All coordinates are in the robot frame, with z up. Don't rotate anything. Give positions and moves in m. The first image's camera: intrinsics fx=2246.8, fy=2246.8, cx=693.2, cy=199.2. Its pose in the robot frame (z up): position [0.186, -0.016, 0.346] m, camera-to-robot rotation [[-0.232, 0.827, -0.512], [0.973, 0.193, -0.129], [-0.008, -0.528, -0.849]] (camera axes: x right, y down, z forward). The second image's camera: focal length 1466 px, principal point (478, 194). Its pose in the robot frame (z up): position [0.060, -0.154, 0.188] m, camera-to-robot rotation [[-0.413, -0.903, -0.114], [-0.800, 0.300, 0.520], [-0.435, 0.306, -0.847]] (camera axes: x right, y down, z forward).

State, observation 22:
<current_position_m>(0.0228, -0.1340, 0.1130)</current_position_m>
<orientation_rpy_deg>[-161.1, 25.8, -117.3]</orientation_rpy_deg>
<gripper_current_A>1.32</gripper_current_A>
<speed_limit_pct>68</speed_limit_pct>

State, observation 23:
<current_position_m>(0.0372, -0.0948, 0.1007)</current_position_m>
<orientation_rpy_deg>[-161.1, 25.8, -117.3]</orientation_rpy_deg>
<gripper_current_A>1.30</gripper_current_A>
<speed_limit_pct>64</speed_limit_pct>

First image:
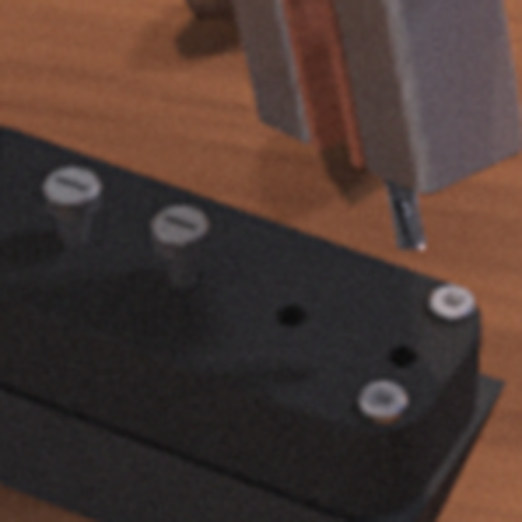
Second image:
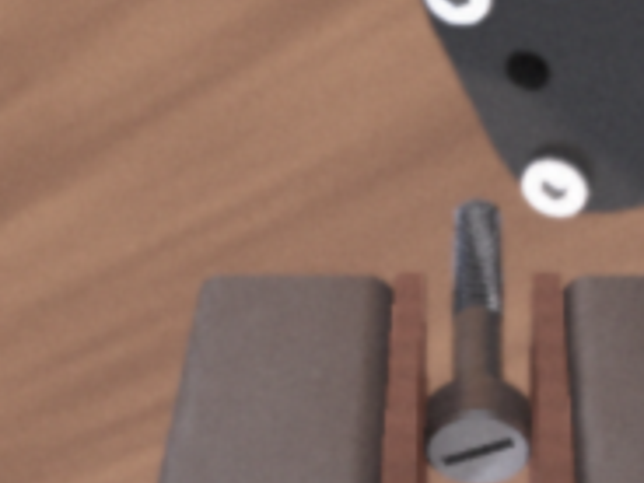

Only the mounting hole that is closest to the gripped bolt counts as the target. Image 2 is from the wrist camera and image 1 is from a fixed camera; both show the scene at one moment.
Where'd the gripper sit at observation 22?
(0.0228, -0.1340, 0.1130)

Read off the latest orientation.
[-161.1, 25.8, -117.3]

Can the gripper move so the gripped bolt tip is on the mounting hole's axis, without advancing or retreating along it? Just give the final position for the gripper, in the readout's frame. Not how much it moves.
(0.0395, -0.0946, 0.1015)

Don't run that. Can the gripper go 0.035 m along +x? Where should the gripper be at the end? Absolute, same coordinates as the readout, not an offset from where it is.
(0.0722, -0.0948, 0.1007)
